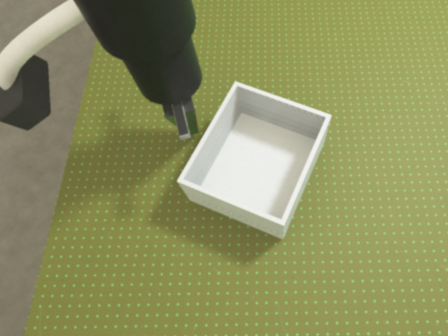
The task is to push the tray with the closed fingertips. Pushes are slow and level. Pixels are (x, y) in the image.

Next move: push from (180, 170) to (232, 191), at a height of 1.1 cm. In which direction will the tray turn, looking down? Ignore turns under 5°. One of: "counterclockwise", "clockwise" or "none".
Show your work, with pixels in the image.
In the image, it goes mostly right.
The center of mass is at (259, 161).
The push's line passes below the center of mass.
Pushing right, below the center of mass, turns it counterclockwise.
Answer: counterclockwise
